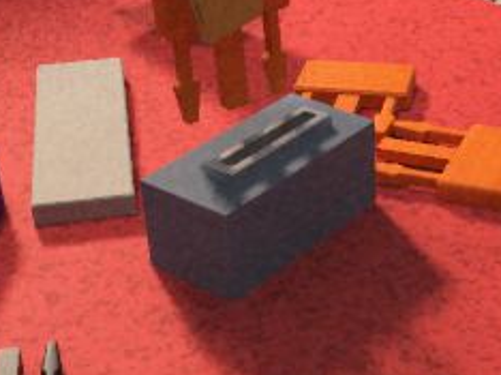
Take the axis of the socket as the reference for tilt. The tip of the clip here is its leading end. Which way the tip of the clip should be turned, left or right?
It should be turned to the left.
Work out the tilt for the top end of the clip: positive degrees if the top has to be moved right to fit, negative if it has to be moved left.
+2°
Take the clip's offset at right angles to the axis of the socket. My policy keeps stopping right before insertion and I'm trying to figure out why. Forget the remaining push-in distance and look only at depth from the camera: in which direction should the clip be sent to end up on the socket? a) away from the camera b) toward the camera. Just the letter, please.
b
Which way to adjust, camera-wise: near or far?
Near.
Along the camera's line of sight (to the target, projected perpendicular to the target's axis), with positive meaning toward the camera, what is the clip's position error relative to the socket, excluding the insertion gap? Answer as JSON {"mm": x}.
{"mm": -12.6}
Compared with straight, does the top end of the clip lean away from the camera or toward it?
away
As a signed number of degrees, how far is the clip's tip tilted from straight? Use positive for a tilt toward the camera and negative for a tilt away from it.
+3°
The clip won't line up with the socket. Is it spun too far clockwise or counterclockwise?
It's spun 16° too far clockwise.
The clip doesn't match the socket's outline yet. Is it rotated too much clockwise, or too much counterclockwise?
It's rotated too much clockwise.
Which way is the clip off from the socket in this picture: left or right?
left
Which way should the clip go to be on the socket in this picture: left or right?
right
